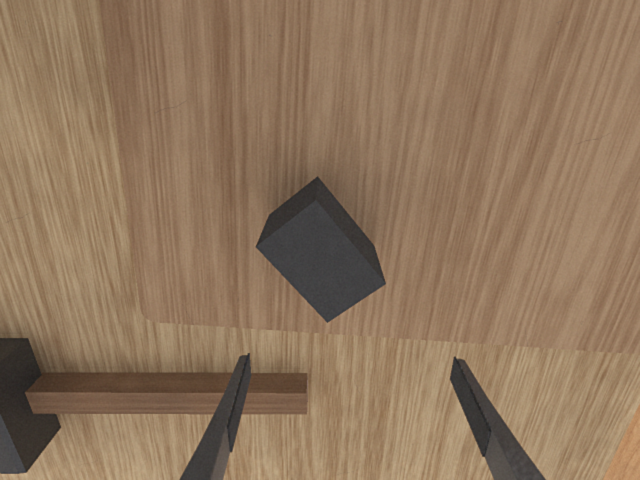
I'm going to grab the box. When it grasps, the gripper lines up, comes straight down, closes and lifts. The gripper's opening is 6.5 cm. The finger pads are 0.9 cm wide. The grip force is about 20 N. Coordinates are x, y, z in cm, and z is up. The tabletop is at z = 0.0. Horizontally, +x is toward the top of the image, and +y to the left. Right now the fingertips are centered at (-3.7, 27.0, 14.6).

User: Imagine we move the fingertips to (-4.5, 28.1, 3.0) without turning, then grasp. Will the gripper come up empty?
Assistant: No.
